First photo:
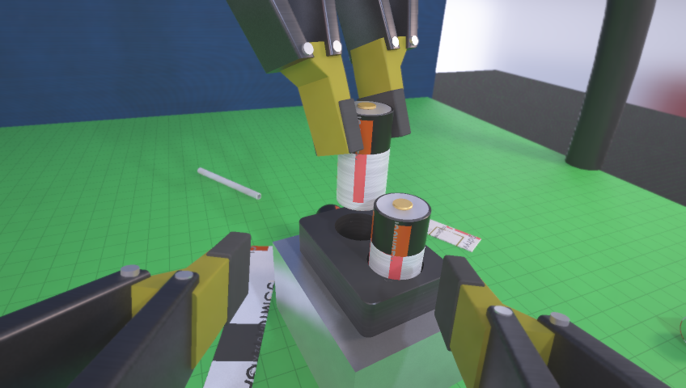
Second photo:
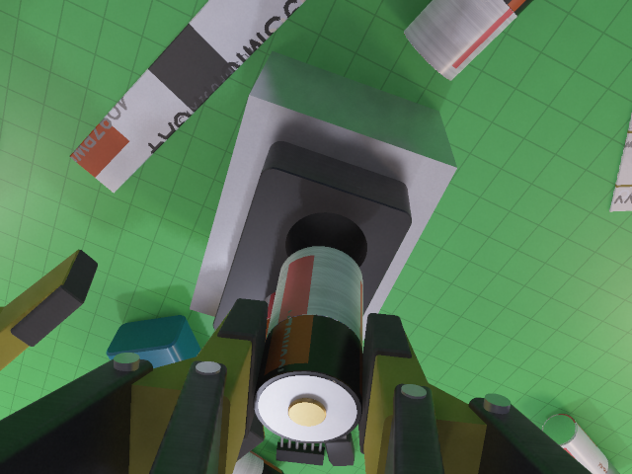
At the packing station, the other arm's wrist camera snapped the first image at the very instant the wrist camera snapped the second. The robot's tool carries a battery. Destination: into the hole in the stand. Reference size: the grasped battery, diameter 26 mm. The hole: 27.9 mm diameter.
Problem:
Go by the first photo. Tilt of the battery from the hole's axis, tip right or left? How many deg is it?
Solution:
0 degrees
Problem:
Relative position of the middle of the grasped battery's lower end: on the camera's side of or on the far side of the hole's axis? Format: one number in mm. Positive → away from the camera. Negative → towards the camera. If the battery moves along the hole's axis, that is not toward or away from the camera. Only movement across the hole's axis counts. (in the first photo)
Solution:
-0.4
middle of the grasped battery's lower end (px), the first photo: (360, 199)
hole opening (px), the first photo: (359, 226)
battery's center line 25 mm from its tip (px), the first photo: (363, 156)
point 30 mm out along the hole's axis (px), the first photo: (362, 178)
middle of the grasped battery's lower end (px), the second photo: (321, 279)
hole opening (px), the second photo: (326, 247)
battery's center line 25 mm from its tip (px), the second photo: (315, 335)
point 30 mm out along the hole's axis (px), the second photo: (320, 305)
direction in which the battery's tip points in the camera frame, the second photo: [0.08, -0.54, 0.84]
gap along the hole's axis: 17.8 mm
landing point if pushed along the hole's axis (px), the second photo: (324, 247)
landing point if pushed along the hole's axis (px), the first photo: (358, 226)
